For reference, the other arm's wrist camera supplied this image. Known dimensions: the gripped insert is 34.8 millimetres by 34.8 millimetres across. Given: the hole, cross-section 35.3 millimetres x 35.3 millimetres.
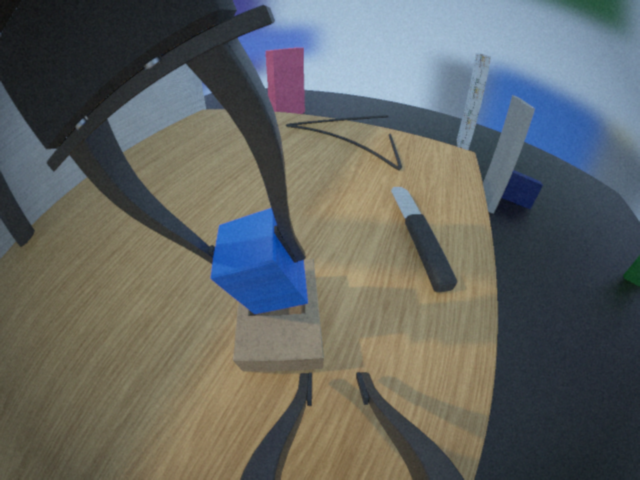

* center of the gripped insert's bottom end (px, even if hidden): (280, 284)
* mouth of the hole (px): (277, 291)
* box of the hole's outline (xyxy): [248, 268, 305, 315]
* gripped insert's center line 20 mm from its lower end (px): (266, 269)
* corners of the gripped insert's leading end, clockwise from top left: (257, 269), (302, 257), (306, 303), (257, 313)
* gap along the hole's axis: 7.7 mm
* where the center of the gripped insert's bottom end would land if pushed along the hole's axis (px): (281, 291)
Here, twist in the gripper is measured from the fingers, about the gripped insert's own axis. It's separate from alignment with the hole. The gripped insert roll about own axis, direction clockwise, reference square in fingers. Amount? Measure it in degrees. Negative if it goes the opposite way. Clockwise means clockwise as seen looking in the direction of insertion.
0
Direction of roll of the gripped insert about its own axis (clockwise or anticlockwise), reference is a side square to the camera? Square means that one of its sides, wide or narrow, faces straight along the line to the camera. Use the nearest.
clockwise
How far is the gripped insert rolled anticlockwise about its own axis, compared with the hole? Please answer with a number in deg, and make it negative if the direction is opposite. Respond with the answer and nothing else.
1
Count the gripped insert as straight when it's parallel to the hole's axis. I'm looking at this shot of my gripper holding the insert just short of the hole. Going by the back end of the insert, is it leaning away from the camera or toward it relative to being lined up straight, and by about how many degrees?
Toward the camera, 3°
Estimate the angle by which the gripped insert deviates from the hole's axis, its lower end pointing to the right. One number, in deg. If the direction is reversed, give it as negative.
17
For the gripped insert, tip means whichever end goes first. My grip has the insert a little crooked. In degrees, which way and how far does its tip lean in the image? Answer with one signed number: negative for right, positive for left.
-17°
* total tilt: 18°
